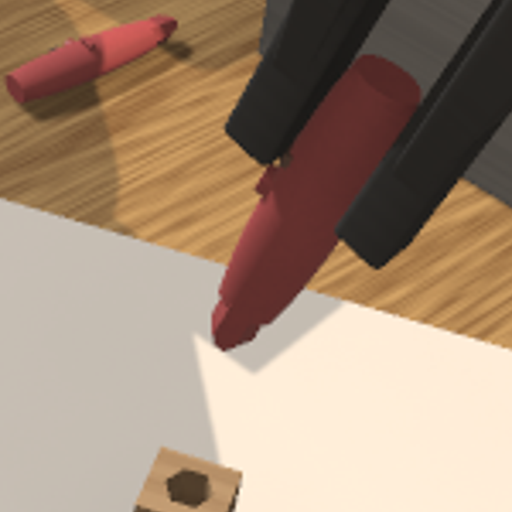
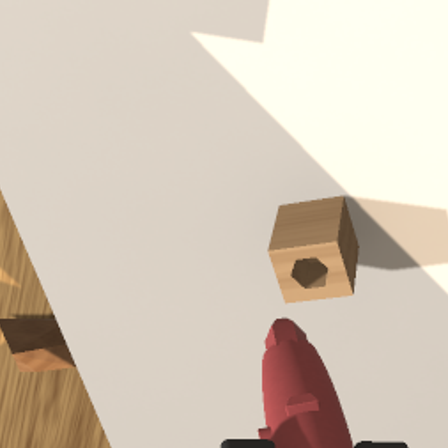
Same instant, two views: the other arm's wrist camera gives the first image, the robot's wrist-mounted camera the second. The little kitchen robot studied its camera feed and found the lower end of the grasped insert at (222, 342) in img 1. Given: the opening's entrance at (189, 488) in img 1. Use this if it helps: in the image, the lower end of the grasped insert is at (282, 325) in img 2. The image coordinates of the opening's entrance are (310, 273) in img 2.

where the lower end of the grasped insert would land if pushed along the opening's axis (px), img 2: (299, 242)
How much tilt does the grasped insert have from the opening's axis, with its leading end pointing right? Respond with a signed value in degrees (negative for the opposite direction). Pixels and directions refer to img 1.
-16
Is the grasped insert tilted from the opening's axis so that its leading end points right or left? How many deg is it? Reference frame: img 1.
16° left
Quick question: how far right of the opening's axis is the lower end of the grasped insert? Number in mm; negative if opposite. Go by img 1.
0.8
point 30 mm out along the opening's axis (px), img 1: (218, 322)
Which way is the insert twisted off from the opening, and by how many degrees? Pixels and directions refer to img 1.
Clockwise, 6°
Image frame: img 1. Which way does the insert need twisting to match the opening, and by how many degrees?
Counterclockwise, 6°
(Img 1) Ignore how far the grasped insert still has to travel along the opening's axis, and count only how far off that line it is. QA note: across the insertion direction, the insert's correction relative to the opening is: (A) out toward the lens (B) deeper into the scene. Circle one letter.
A
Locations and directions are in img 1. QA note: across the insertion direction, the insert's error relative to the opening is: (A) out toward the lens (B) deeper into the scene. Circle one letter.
B
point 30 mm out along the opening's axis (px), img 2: (287, 401)
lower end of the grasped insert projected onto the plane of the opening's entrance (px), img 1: (201, 454)
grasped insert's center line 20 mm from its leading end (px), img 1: (293, 229)
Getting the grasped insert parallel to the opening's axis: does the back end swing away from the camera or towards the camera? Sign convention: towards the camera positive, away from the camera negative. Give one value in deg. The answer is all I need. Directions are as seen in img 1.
-2
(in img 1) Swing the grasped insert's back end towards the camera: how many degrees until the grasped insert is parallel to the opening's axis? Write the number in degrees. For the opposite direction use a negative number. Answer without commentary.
-2
